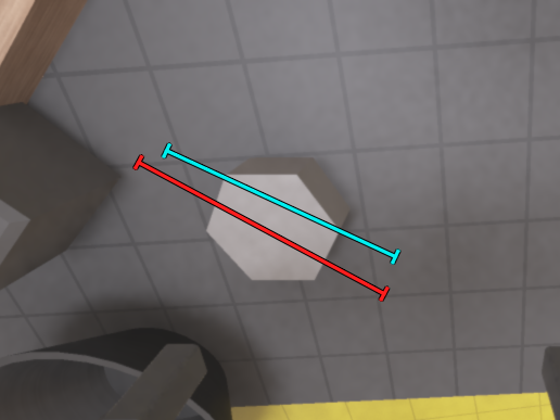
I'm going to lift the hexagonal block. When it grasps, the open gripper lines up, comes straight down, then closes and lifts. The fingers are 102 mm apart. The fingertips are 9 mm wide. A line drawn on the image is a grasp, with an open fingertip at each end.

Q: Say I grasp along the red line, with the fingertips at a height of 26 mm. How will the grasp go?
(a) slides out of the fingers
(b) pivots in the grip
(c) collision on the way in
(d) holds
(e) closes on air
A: e
